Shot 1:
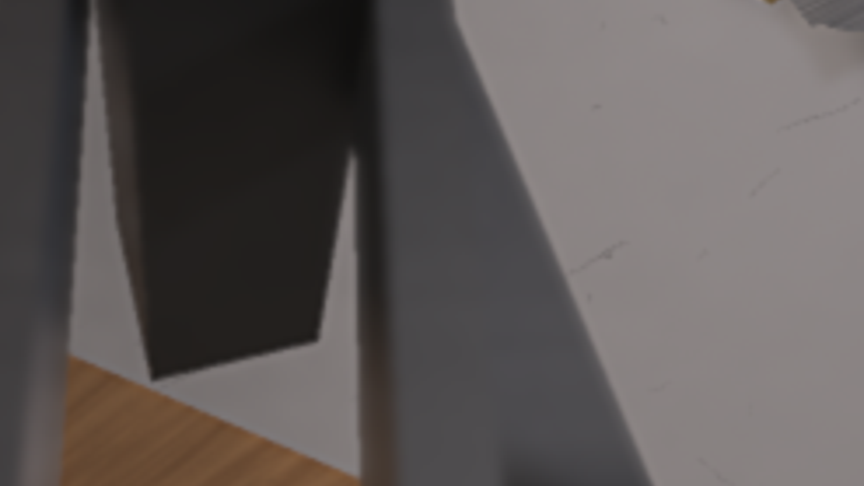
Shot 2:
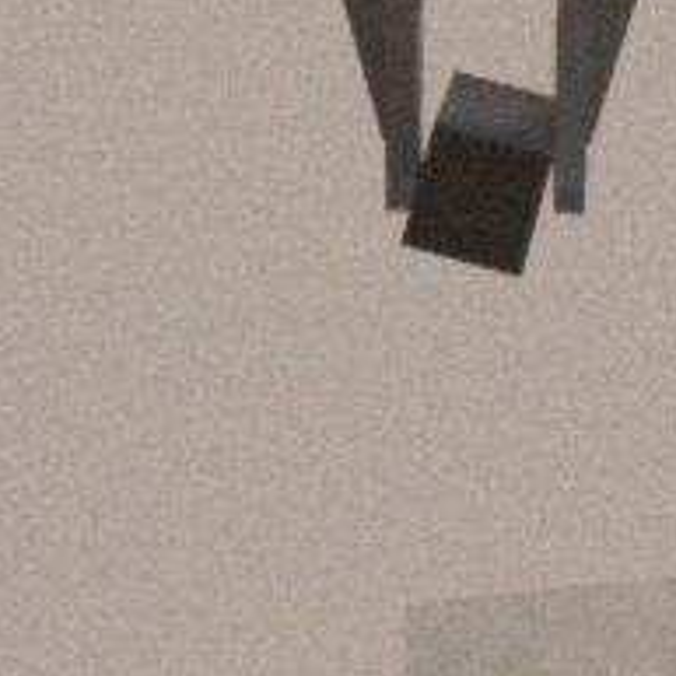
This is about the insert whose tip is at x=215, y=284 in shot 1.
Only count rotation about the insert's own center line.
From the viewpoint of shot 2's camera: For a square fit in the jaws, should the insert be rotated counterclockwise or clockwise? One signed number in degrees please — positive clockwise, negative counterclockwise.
-14
